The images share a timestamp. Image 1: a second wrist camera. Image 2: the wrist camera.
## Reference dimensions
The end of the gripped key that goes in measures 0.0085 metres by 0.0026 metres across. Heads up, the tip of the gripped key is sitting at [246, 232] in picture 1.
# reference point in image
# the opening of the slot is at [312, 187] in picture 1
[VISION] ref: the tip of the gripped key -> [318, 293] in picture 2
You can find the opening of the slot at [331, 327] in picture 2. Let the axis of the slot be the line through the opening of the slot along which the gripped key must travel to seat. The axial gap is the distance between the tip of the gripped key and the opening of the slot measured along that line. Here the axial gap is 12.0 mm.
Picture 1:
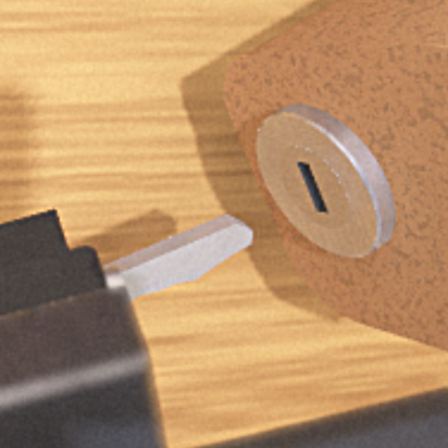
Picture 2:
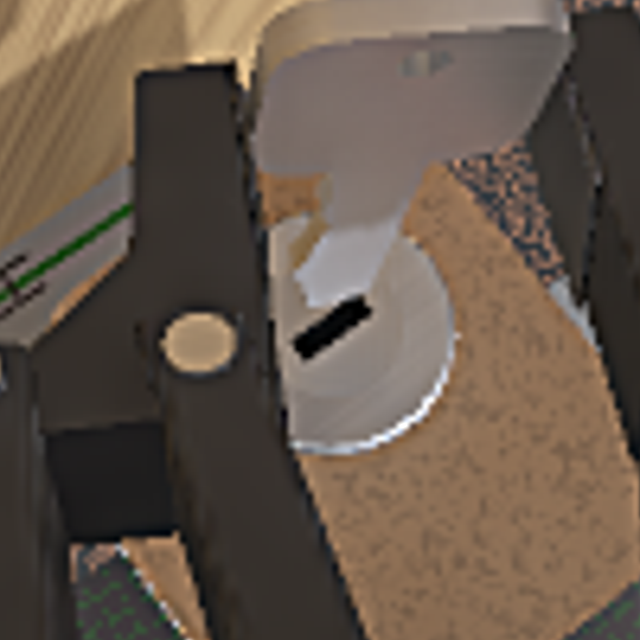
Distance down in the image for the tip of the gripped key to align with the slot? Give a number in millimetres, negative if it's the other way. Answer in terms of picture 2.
0
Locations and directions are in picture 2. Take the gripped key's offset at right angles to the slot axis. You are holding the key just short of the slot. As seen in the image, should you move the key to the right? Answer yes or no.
Yes
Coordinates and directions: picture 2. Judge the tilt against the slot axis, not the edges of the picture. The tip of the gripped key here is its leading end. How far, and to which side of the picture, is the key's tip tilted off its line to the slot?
6° to the left
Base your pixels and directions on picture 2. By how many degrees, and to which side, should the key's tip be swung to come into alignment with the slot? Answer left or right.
6 degrees, right
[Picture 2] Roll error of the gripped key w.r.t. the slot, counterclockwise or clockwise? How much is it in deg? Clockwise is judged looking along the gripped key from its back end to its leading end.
28 degrees clockwise
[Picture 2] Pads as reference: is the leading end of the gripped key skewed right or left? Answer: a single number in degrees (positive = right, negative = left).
-7
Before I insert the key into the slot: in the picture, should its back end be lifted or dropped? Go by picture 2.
Dropped
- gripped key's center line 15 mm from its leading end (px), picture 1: [160, 269]
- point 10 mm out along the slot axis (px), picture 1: [260, 220]
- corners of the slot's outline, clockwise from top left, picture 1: [296, 161], [308, 162], [329, 213], [316, 210]
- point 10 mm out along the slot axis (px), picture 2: [336, 302]
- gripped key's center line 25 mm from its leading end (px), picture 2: [361, 186]
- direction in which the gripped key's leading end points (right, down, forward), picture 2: [-0.05, 0.49, 0.87]
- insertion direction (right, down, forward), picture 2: [0.06, 0.40, 0.91]
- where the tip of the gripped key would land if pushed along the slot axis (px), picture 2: [313, 323]
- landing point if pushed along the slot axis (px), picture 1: [309, 193]
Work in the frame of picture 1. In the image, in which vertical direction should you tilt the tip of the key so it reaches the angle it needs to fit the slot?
Up
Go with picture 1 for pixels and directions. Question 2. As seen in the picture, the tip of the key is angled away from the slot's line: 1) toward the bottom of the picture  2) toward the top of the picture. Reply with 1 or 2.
1
